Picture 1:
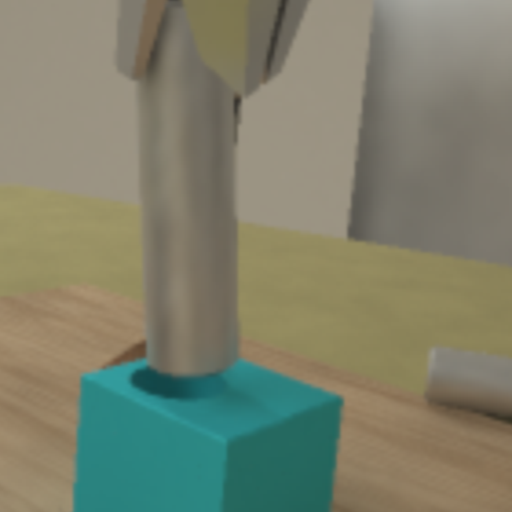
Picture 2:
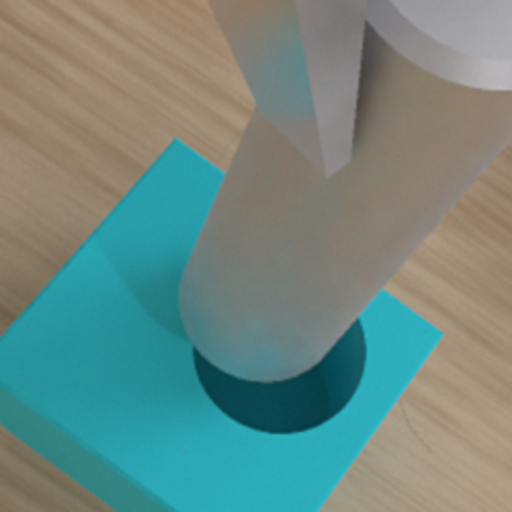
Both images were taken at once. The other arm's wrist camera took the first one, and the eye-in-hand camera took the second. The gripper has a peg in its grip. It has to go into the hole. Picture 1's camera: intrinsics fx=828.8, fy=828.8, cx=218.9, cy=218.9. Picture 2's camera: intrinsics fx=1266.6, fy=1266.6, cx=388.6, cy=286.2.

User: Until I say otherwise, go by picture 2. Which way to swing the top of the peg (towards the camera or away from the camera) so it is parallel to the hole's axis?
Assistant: towards

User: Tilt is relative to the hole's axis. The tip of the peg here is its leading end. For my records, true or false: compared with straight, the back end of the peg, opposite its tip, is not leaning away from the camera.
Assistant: False

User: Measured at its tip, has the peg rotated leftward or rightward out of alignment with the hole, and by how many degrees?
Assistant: Leftward, 5°

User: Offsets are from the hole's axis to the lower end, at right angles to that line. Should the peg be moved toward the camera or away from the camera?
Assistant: toward the camera

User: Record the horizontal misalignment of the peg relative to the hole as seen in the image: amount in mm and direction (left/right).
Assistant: 6 mm left

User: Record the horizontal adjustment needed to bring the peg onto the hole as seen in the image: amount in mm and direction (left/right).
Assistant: 6 mm right
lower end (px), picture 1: (193, 364)
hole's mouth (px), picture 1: (178, 381)
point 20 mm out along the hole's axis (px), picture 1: (183, 318)
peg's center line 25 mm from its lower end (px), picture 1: (190, 283)
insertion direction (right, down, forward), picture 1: [-0.09, 0.98, 0.16]
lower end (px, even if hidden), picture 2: (259, 305)
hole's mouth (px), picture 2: (280, 348)
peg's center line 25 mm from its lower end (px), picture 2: (292, 252)
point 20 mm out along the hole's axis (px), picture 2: (294, 316)
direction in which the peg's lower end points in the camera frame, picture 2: [-0.29, 0.34, 0.89]
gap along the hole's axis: 8 mm
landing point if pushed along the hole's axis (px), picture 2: (254, 318)
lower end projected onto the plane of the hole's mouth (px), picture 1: (190, 388)
